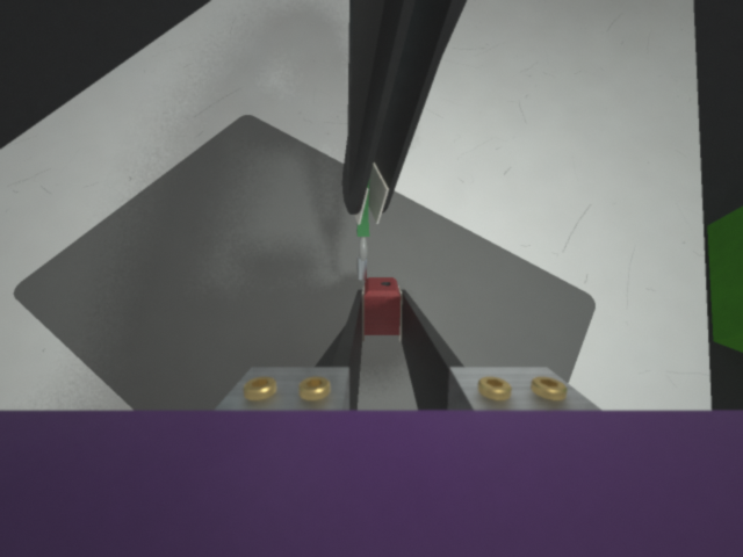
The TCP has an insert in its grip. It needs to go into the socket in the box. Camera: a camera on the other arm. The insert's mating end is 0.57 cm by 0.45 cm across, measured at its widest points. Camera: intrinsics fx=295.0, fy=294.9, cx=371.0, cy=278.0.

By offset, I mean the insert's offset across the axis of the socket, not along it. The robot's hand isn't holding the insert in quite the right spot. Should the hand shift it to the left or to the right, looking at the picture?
It should shift it to the right.
